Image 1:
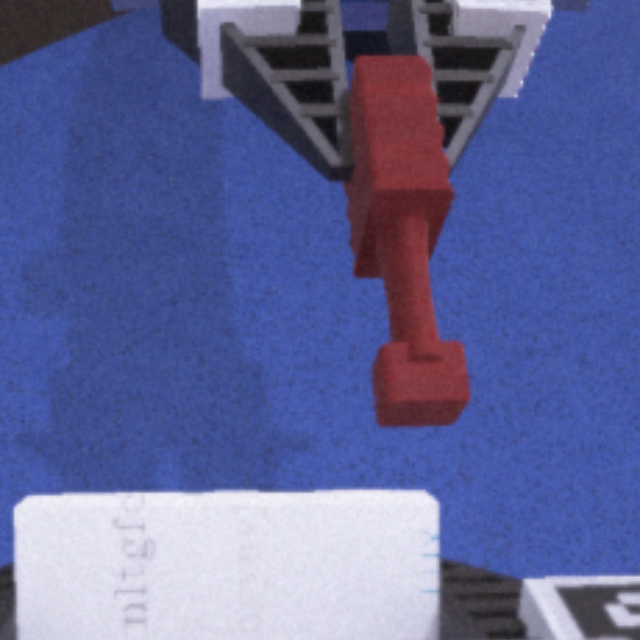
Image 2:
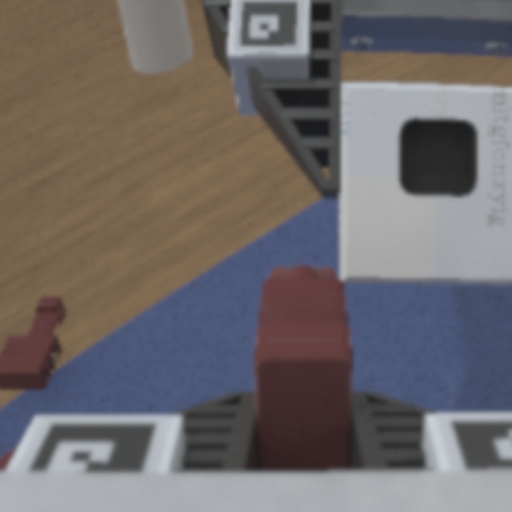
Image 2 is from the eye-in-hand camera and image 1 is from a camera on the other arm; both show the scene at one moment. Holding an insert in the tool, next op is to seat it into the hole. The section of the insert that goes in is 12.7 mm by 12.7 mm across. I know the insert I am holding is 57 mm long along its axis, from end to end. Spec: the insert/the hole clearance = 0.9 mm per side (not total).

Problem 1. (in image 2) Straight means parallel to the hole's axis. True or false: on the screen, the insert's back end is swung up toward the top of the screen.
False
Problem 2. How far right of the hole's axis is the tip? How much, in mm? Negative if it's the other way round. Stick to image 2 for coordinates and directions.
-27
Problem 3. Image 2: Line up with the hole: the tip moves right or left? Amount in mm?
Right, 27 mm
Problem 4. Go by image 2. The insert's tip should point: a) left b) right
b
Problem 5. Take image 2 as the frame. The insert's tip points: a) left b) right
a
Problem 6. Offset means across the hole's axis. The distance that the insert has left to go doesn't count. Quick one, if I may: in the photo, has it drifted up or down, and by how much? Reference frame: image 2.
Down, 27 mm
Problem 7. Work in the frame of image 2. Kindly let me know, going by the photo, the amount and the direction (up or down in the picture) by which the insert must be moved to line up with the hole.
Up, 27 mm
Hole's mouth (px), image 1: (249, 492)
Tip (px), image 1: (422, 414)
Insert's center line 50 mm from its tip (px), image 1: (386, 135)
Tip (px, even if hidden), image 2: (303, 297)
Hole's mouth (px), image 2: (438, 157)
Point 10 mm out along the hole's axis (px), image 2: (444, 154)
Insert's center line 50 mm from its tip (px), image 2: (303, 427)
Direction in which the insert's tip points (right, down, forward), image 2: [-0.04, -0.45, 0.89]
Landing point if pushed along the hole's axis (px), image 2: (305, 291)
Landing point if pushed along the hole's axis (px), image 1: (423, 489)
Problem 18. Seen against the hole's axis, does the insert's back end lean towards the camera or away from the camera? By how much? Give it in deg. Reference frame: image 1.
Away, 14 deg
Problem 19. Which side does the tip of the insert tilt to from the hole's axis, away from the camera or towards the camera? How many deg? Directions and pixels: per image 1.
Towards, 14 deg
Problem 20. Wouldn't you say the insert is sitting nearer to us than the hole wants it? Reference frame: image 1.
No
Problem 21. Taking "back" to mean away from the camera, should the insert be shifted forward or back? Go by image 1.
forward
